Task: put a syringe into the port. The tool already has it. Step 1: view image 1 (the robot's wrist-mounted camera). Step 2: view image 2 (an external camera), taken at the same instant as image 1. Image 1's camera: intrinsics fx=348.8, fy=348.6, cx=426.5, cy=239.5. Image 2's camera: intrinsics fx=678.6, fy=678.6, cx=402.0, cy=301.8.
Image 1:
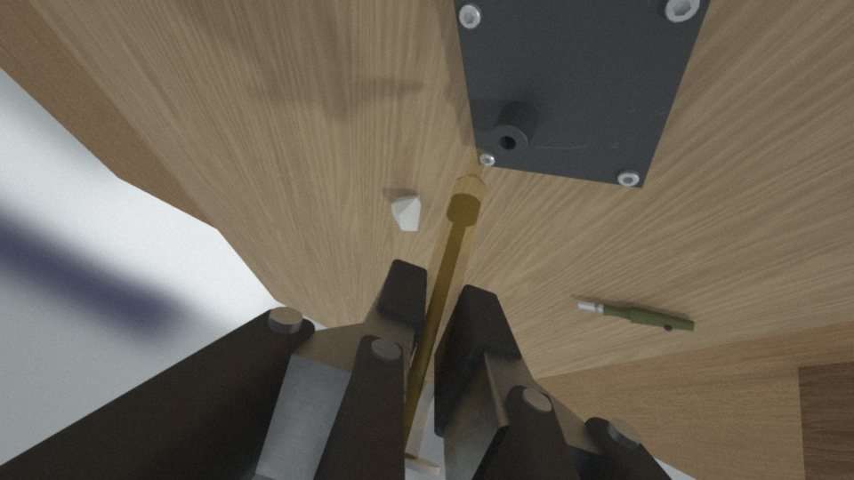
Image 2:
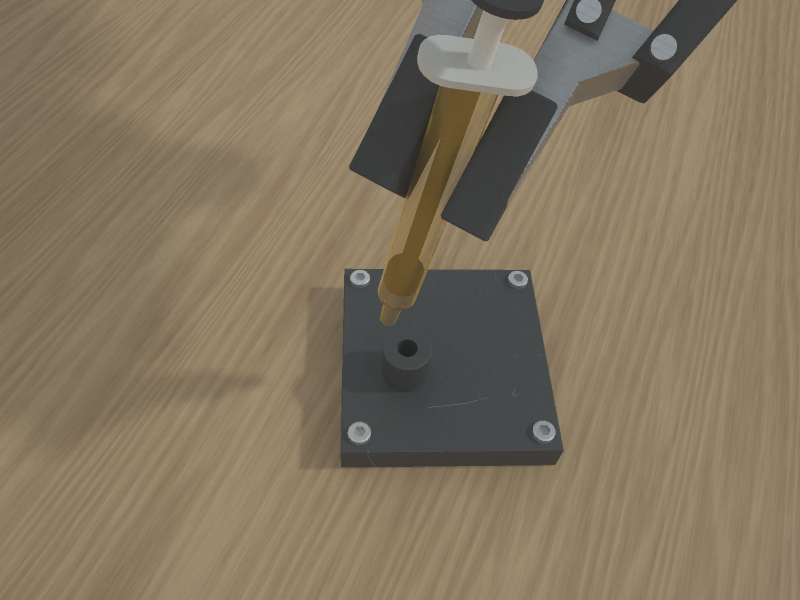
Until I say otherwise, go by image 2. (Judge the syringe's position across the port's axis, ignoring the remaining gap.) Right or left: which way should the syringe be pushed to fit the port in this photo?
It should be pushed to the right.

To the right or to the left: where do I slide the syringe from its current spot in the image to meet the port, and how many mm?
To the right, 6.4 mm

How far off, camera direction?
2.7 mm too far from the camera.

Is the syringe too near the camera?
No

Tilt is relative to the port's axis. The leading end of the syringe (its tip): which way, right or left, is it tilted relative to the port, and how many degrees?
Left, 8°

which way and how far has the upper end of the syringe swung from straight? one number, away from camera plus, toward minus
-5°

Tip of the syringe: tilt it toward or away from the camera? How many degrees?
Toward, 5°
